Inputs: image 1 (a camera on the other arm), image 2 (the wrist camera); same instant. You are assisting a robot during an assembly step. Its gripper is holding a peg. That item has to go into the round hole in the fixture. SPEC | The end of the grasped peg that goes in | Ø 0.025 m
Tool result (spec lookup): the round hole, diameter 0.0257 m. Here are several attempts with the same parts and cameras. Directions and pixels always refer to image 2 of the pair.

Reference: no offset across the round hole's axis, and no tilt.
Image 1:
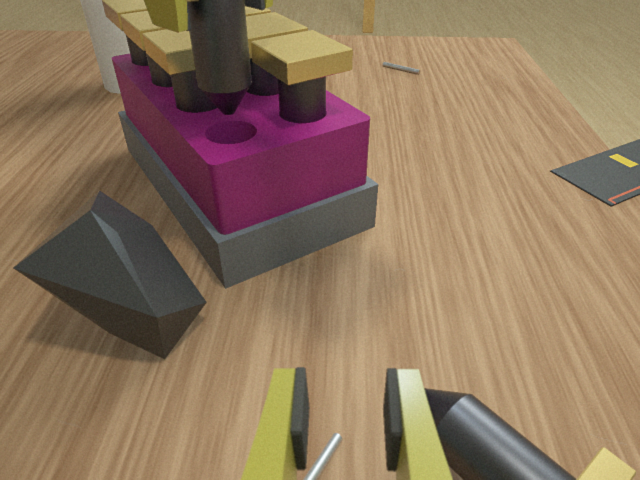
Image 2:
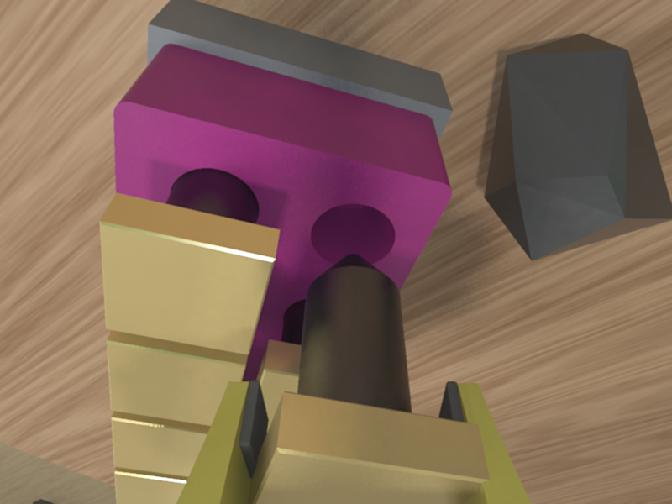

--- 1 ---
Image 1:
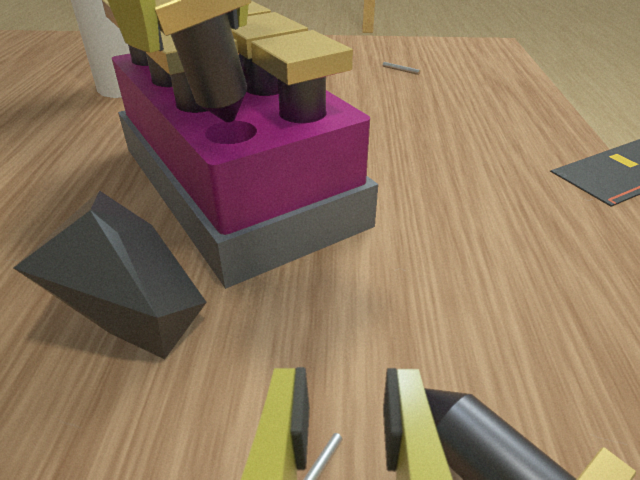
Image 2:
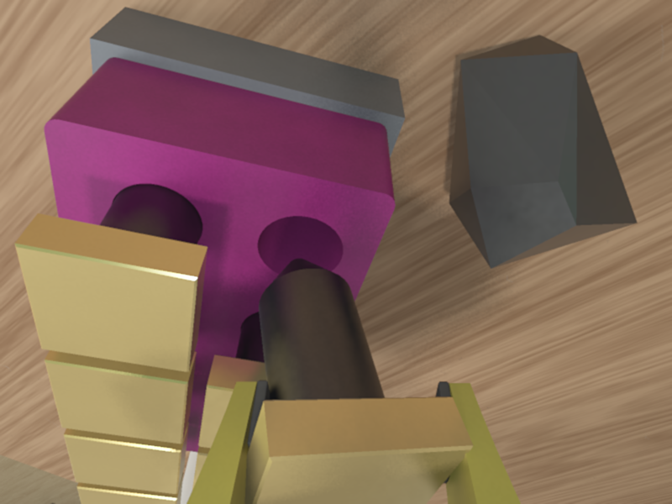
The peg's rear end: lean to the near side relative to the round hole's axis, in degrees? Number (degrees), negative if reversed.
3
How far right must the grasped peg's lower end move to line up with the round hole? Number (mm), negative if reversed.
0
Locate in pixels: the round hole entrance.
(300,249)
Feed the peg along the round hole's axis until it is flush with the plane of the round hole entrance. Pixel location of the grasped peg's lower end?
(300,249)

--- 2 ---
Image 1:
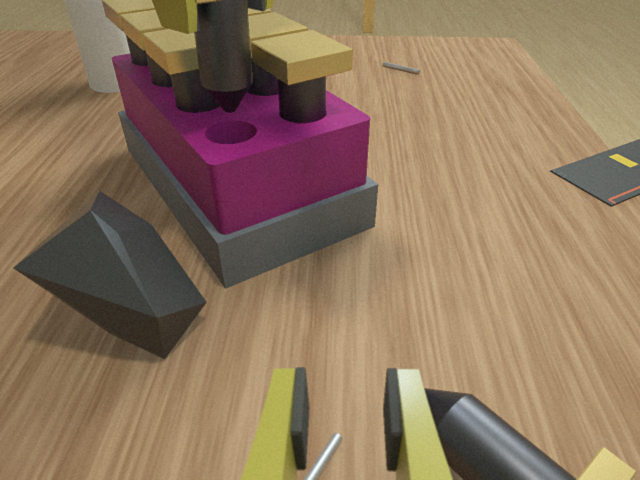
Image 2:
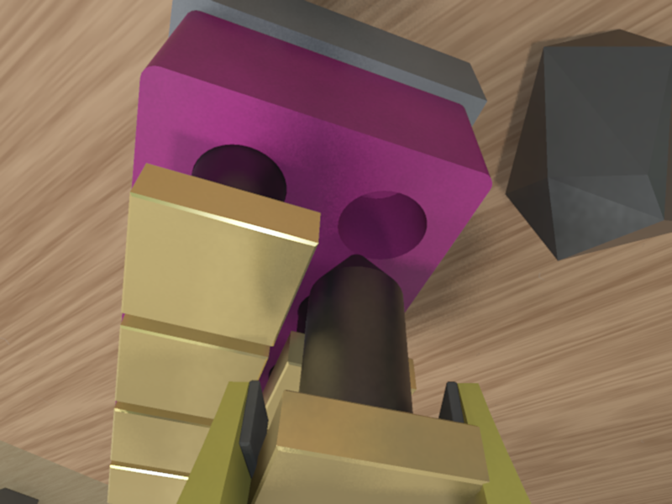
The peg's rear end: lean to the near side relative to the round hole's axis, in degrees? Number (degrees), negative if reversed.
1
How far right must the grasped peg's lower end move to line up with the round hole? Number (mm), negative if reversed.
8
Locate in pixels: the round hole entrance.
(382,227)
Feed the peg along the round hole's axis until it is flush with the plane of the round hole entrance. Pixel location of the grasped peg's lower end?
(356,245)

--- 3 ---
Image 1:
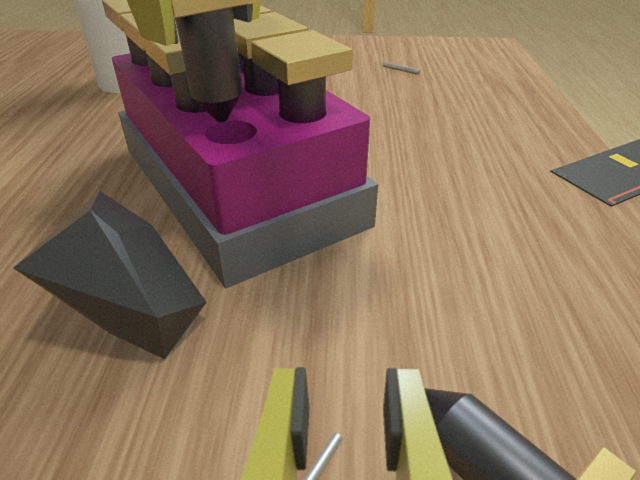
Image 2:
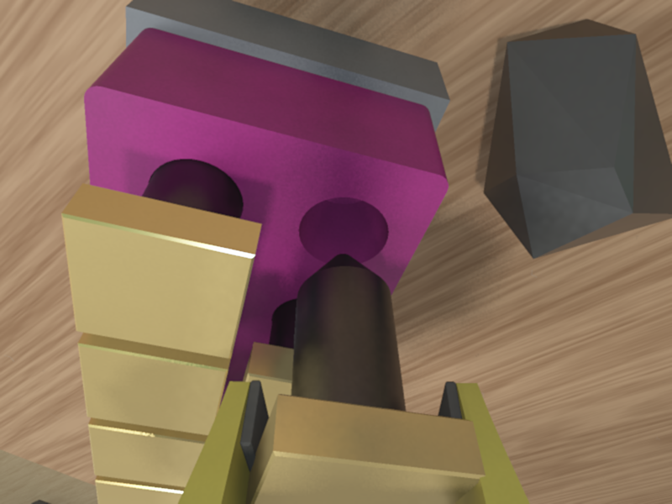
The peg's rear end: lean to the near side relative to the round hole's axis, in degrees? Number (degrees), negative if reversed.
0
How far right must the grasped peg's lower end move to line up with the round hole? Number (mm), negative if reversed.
0
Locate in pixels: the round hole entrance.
(343,233)
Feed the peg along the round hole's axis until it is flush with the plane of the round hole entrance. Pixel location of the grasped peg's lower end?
(342,250)

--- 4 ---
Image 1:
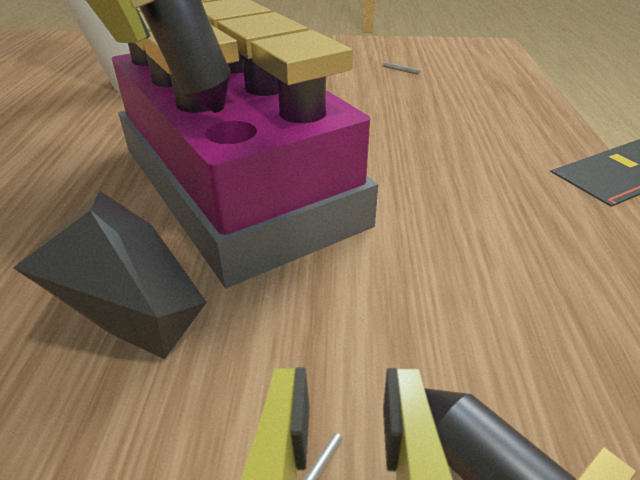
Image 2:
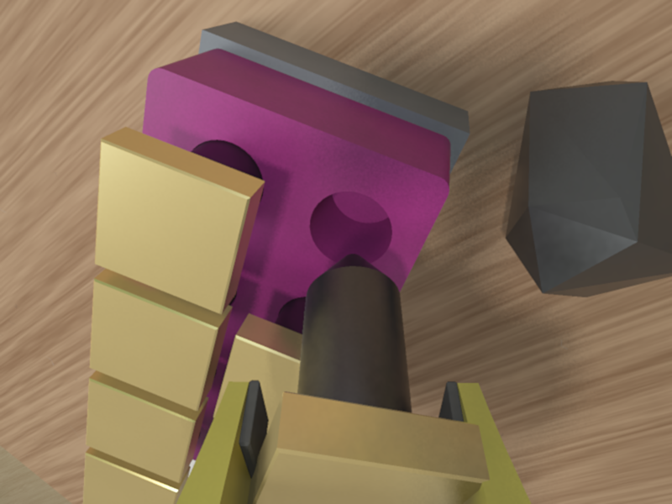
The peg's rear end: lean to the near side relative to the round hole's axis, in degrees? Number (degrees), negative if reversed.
-9
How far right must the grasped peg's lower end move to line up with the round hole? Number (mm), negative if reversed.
-4
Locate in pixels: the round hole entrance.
(350,230)
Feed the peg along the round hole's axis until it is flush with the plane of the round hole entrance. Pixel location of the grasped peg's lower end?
(359,241)
